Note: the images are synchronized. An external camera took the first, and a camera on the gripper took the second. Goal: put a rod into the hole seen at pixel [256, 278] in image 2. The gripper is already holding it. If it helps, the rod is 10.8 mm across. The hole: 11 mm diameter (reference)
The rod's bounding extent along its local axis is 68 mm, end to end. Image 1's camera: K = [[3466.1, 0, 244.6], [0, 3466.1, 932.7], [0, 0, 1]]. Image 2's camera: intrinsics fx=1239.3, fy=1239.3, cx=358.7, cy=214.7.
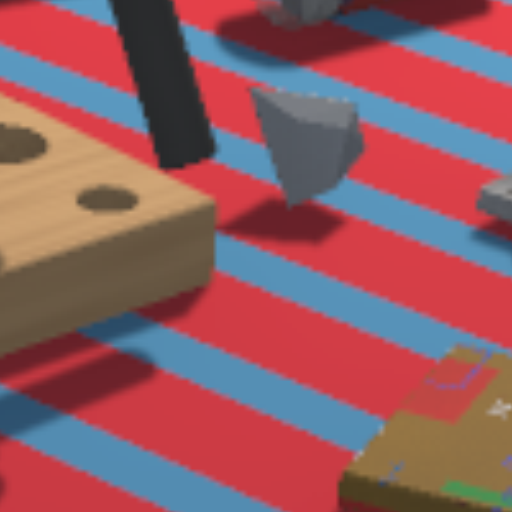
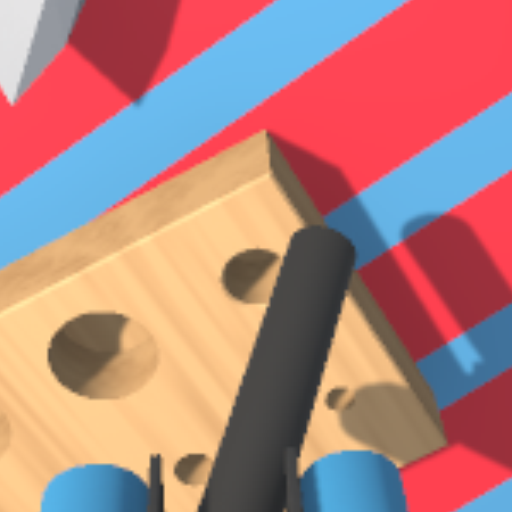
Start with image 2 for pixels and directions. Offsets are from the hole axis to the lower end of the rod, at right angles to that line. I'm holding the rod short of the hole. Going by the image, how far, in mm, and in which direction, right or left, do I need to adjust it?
11.3 mm, left

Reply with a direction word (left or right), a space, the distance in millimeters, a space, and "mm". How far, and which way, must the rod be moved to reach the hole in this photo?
left 11.3 mm

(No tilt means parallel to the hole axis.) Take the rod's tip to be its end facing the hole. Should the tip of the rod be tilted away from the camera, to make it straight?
Yes

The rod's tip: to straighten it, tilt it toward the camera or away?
Away, by 15°.

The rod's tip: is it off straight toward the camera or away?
Toward, by 15°.

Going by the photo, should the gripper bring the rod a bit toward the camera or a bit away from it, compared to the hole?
A bit away from the camera, 11.2 mm.

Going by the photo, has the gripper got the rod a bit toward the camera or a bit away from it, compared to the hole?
A bit toward the camera, 11.2 mm.

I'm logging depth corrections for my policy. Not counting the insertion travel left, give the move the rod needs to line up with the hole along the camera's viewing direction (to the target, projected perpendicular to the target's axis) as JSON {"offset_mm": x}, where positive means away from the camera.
{"offset_mm": 11.2}

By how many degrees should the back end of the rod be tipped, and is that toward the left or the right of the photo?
19°, toward the right.

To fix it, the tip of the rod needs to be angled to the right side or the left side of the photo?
It needs to be angled to the left side.

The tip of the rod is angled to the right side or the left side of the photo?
It is angled to the right side.
